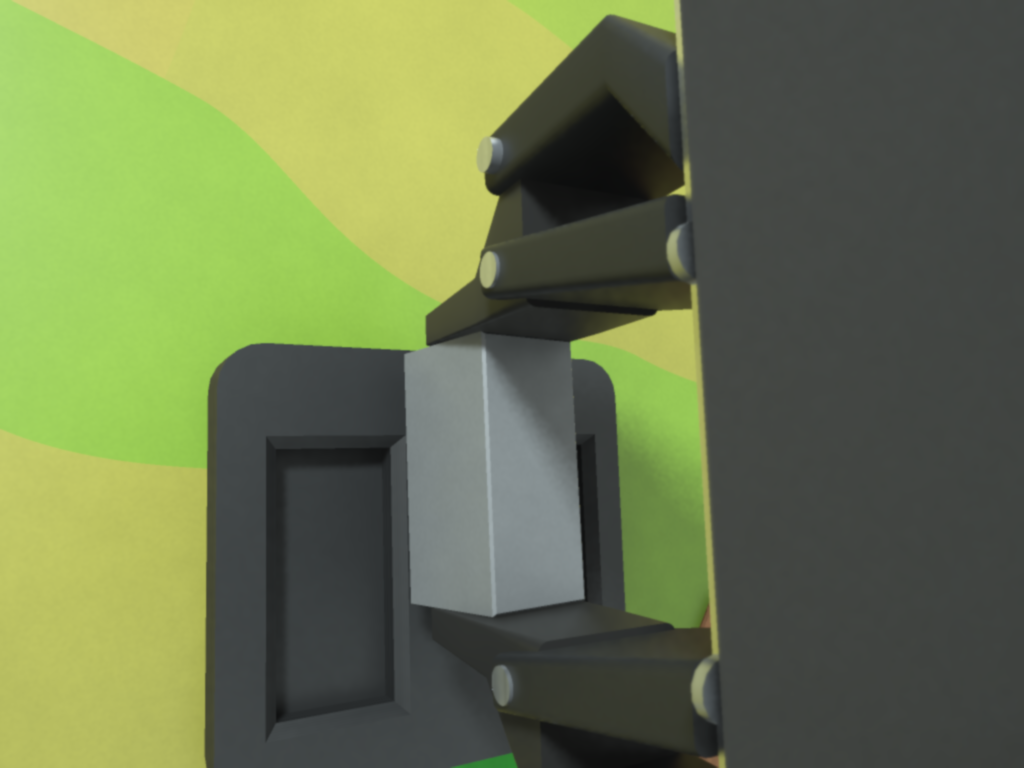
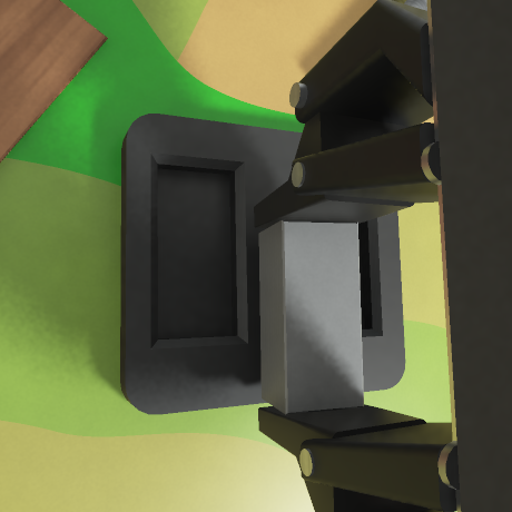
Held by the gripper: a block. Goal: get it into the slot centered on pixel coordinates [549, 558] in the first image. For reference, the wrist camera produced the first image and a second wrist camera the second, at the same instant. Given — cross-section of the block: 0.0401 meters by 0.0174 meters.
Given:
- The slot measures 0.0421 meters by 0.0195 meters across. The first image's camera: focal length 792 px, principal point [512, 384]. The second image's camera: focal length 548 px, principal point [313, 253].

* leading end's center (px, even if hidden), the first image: [451, 474]
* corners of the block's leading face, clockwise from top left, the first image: [405, 357], [485, 363], [495, 588], [411, 600]
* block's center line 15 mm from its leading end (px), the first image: [505, 471]
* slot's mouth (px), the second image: [200, 250]
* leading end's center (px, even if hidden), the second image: [293, 313]
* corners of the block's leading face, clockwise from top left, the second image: [260, 235], [323, 236], [327, 391], [262, 396]
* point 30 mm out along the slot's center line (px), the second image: [242, 231]
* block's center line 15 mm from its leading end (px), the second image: [313, 314]
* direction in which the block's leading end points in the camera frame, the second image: [-0.32, 0.09, 0.94]
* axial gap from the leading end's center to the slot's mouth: 0.0049 m
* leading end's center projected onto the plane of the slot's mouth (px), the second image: [285, 313]
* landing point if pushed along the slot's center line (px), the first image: [438, 475]
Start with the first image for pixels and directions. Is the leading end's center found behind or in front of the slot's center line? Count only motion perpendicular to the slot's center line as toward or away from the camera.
in front
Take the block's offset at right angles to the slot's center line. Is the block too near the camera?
Yes
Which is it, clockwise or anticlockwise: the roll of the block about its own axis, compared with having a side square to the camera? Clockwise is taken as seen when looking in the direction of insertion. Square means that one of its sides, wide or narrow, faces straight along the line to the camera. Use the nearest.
clockwise
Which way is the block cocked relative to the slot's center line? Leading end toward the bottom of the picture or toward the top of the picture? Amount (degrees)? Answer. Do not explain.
down, 2 deg
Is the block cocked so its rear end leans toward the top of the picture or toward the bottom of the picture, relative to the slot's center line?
up
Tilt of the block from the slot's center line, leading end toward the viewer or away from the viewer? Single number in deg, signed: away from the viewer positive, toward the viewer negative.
-8
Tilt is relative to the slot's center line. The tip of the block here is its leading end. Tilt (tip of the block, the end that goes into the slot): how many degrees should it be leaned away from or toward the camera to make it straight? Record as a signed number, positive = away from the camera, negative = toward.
8°
